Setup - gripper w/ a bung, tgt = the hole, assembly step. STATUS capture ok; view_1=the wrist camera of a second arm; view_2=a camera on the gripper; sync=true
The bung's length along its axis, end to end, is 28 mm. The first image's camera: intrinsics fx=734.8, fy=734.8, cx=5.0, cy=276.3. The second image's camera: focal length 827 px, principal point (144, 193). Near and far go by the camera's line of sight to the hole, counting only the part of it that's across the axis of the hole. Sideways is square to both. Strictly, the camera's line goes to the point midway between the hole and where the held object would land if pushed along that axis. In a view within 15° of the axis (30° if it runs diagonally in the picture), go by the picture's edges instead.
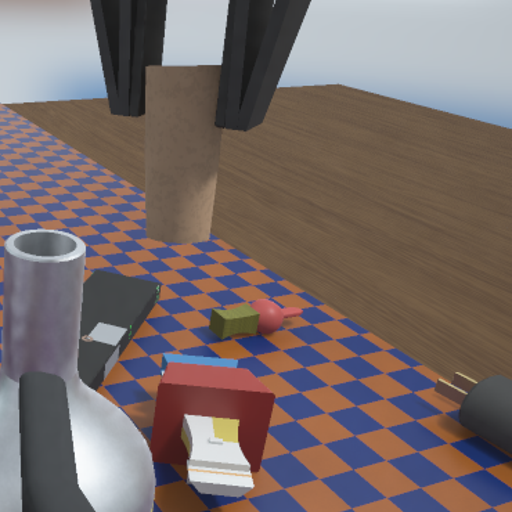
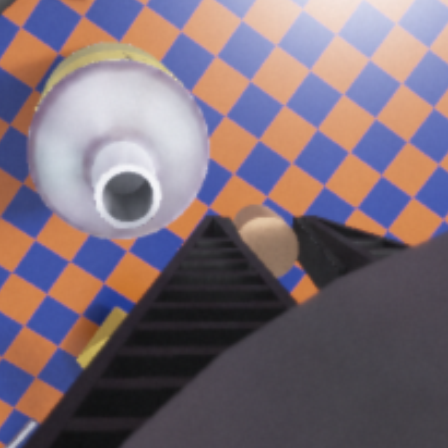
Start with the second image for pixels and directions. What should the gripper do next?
Tilt the bung's rear end 3 degrees to the right and 9 degrees away from the viewer, pivoting on its tip. Shift the bung 24 mm to the left and 16 mm toward the viewer. Then guide it straight in.
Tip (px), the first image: (177, 236)
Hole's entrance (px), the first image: (45, 243)
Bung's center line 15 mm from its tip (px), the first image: (182, 146)
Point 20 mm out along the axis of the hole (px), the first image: (49, 145)
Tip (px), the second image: (255, 226)
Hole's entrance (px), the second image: (128, 196)
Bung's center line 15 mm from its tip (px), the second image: (260, 237)
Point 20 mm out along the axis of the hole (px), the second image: (132, 219)
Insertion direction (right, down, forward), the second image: [-0.07, -0.24, 0.97]
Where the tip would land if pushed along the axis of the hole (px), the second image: (246, 214)
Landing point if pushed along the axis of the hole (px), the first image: (170, 291)
